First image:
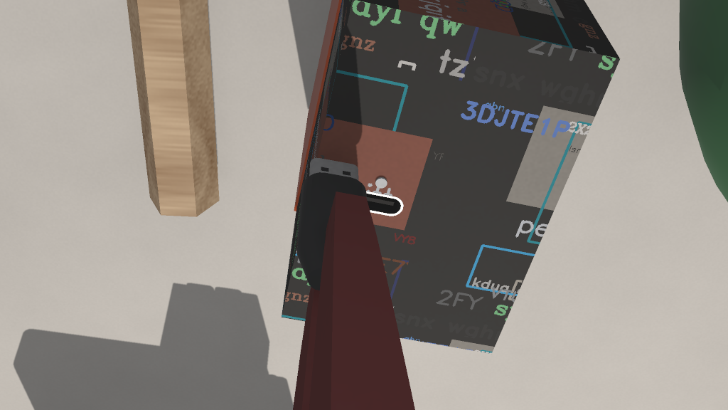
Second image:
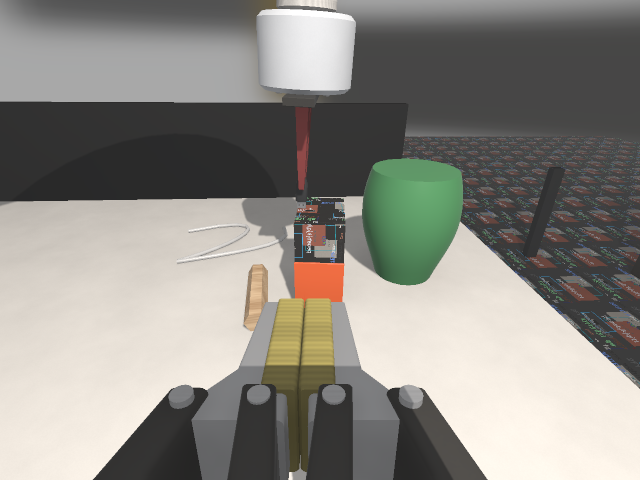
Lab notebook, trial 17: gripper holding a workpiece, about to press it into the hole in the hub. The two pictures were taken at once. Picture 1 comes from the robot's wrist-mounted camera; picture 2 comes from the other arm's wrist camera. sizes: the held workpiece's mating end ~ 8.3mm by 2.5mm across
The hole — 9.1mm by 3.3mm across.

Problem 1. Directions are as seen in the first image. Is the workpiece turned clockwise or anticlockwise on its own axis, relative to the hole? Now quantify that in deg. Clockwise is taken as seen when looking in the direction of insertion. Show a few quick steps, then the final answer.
Across its tip, its midline runs from [310, 161] to [357, 170]
Matched to the hole, that would run from [310, 162] to [357, 170]
So it's rolled about 0°
So: 0 degrees
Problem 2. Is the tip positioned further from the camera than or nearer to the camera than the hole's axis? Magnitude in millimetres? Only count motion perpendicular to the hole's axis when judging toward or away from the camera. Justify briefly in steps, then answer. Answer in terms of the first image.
The first image: tip at [334, 166], hole at [375, 203]
The second image: tip at [301, 207], hole at [310, 210]
Let g be the gap along the axis, d the offset away from the first image's camera, and s the offset to the right in the first image
s ≈ -7.3 mm
In the first image it looks -6.3 mm out along the axis: 0.56 g + 0.83 d + 0.04 s = -6.3
In the second image it looks 2.7 mm out along the axis: 0.93 g - 0.37 d + 0.05 s = 2.7
Solving: g = 0.3 mm, d = -7.5 mm
So: nearer, 7.5 mm
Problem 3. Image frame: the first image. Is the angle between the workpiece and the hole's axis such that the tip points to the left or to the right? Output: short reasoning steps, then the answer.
Tip at [334, 166]
10 mm back along its center line: [333, 201]
If it were straight, that would be at [331, 198]
The difference has a component of 2.1 px to the right
At about 6.27 px/mm, that's 2.1 / 6.27 = 0.3 mm
Its tail end leans asin(0.3 / 10) = 2° that way, so its tip points to the left
So: left
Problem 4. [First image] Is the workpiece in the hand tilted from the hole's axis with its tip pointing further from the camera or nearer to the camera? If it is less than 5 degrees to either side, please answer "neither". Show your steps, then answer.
Tip at [334, 166]
10 mm back along its center line: [333, 201]
If it were straight, that would be at [331, 198]
The difference has a component of 2.2 px further from the camera
At about 5.22 px/mm, that's 2.2 / 5.22 = 0.4 mm
Its tail end leans asin(0.4 / 10) = 2° that way, so its tip points nearer to the camera
So: neither
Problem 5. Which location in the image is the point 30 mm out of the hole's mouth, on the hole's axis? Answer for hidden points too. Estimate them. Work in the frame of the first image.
[375, 319]
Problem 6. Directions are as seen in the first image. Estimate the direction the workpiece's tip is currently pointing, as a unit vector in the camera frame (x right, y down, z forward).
[-0.02, -0.60, 0.80]
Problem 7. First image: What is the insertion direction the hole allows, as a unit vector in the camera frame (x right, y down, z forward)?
[0.01, -0.56, 0.83]
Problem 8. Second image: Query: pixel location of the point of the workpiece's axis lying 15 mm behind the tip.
[301, 192]
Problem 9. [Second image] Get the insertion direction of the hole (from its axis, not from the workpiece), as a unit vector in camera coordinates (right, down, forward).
[-0.01, 0.89, 0.45]
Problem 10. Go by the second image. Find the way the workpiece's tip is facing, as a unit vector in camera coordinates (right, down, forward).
[-0.05, 0.87, 0.49]
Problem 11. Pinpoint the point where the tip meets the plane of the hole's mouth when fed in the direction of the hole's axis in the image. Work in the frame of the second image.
[301, 208]
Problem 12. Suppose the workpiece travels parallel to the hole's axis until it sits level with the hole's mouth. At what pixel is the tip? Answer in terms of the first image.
[334, 165]
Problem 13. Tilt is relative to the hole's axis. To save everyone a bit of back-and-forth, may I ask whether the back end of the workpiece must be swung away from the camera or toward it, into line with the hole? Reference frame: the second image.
Away
